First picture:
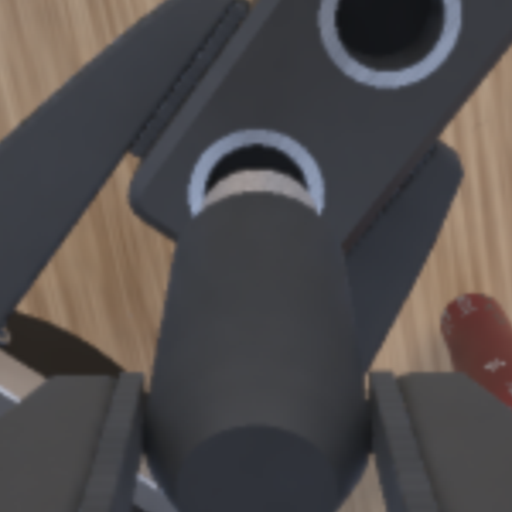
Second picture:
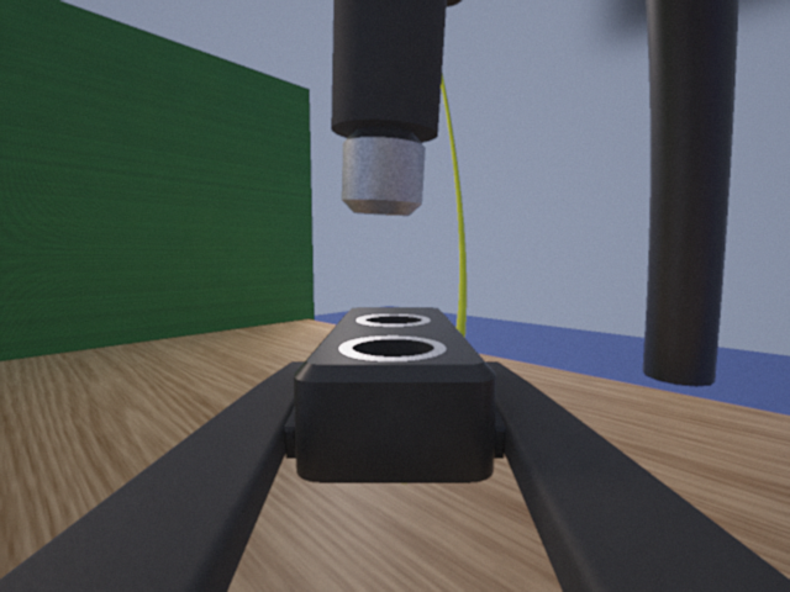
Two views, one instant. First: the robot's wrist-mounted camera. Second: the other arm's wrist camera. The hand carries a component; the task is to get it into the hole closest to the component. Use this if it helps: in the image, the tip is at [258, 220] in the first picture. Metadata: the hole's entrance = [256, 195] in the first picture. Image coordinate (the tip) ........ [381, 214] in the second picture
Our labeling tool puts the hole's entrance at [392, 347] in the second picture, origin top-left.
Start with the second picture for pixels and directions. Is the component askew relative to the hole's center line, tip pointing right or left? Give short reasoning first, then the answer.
Tip at [381, 214]
30 mm back along its center line: [389, 33]
If it were straight, that would be at [380, 40]
The difference has a component of 8.3 px right
At about 5.82 px/mm, that's 8.3 / 5.82 = 1.4 mm
Its tail end leans asin(1.4 / 30) = 3° that way, so its tip points left
Answer: left
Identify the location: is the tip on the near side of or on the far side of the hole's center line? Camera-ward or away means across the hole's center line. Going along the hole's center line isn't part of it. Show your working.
The second picture: tip at [381, 214], hole at [392, 347]
The first picture: tip at [258, 220], hole at [256, 195]
Let g be the gap along the axis, d the offset away from the second picture's camera, and s the offset to the right in the second picture
s ≈ -2.0 mm
In the second picture it looks 24.0 mm out along the axis: 0.97 g + 0.23 d = 24.0
In the first picture it looks 3.1 mm out along the axis: 0.28 g - 0.79 d + 0.55 s = 3.1
Solving: g = 24.0 mm, d = 3.2 mm
Answer: far side
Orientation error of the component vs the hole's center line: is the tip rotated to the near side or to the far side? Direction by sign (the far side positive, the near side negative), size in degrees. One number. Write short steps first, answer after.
If it were straight, the component would be seen about 96° from end-on
It's seen about 91° from end-on
Its tail end leans 96 - 91 = 5° to the near side, so its tip points to the far side
Answer: +5
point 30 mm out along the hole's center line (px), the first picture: [256, 268]
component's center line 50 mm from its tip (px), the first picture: [256, 474]
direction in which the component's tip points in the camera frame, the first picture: [0.02, -0.38, 0.93]
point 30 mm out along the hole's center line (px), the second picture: [392, 176]
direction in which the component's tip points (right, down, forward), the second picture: [-0.05, 0.98, 0.18]
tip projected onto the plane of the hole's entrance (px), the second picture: [381, 343]
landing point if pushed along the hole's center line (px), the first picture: [257, 168]
